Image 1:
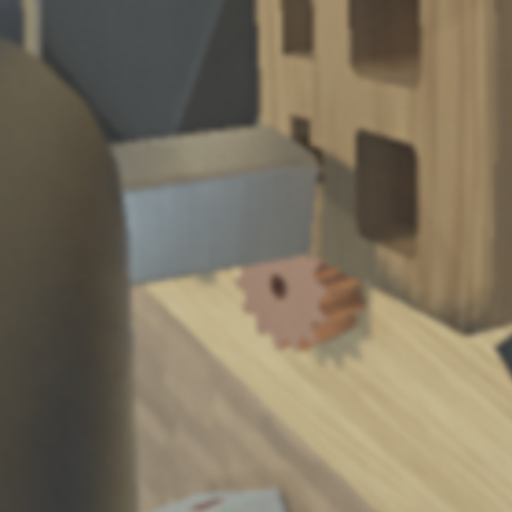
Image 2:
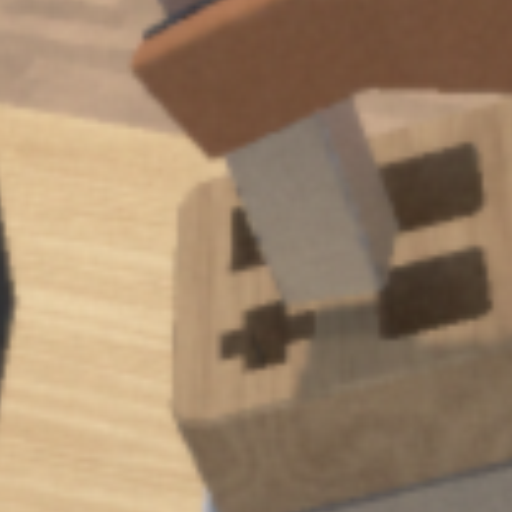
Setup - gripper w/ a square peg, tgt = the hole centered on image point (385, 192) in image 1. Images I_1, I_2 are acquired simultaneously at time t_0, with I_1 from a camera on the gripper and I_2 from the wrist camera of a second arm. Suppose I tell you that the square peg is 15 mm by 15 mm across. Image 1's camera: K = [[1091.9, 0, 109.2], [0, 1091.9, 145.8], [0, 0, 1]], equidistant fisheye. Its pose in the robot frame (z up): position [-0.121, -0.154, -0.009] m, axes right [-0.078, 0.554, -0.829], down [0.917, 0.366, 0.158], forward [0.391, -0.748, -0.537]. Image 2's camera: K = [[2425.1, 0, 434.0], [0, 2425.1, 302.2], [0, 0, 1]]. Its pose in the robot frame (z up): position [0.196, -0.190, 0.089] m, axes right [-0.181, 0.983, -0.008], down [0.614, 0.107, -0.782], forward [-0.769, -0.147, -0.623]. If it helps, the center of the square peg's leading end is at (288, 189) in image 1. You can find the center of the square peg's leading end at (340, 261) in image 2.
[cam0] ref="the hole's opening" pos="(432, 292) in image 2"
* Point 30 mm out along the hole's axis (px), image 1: (182, 225)
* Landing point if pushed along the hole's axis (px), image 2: (359, 313)
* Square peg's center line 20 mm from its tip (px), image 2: (295, 146)
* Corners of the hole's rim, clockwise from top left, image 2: (374, 271), (483, 243), (492, 314), (379, 343)
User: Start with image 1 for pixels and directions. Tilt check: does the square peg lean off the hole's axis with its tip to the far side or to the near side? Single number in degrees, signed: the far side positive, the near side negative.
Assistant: 0
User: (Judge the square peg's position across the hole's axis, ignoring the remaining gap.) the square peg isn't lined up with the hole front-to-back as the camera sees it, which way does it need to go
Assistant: forward, toward the camera
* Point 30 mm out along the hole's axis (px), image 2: (370, 120)
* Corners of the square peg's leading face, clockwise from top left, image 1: (267, 122), (318, 158), (310, 259), (262, 216)
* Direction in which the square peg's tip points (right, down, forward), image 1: [0.94, -0.12, 0.31]
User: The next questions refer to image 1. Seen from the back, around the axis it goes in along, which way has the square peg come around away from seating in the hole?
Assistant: Clockwise
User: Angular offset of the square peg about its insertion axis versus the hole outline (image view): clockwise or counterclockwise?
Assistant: clockwise
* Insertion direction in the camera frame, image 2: [0.27, 0.74, 0.61]
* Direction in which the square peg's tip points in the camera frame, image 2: [0.27, 0.74, 0.61]
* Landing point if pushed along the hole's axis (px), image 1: (346, 180)
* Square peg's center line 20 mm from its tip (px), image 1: (156, 209)
